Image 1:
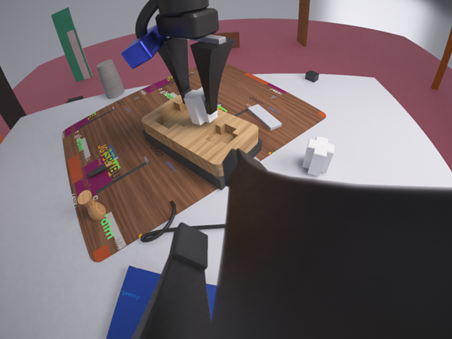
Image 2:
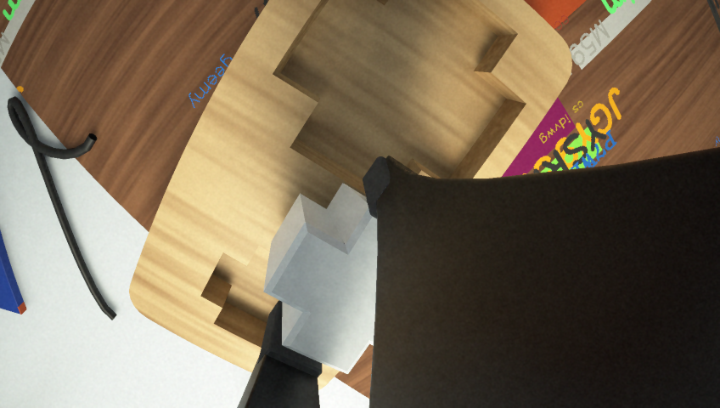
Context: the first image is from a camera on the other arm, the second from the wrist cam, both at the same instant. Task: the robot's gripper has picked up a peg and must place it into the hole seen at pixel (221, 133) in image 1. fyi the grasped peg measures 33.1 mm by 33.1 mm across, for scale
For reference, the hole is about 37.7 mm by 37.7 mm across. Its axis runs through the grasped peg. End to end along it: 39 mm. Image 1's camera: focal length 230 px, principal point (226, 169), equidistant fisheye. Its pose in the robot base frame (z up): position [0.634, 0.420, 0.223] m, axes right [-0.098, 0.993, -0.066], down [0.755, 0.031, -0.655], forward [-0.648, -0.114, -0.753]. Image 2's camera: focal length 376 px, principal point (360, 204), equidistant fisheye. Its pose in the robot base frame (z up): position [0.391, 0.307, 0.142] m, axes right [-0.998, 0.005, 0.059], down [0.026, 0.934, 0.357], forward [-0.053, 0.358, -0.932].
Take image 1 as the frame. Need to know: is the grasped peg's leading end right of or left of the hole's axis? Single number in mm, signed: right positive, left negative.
-17.2
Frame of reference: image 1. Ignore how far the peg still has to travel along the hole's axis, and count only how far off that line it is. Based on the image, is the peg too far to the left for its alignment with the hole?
Yes
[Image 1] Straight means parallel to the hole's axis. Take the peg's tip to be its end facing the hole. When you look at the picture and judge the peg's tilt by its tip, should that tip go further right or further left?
The tip should go further left.
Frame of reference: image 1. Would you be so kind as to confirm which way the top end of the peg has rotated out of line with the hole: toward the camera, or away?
Away
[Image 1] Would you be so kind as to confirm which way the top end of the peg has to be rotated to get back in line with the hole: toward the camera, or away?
Toward
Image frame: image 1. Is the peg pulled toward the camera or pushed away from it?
pushed
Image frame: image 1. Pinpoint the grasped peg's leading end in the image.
(205, 118)
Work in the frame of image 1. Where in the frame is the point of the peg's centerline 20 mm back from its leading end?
(201, 105)
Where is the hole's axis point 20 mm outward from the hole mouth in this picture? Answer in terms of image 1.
(219, 121)
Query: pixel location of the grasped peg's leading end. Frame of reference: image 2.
(335, 245)
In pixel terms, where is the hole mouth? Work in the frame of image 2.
(260, 302)
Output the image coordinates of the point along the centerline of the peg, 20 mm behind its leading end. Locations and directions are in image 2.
(345, 268)
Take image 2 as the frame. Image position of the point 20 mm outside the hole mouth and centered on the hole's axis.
(250, 341)
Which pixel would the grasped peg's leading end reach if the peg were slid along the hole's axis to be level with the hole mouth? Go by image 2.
(335, 238)
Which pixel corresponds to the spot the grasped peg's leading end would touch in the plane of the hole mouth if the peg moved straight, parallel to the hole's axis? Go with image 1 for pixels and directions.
(205, 121)
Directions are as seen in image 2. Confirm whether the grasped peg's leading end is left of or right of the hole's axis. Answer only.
right
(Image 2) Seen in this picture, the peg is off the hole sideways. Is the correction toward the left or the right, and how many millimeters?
Toward the left, 19.6 mm
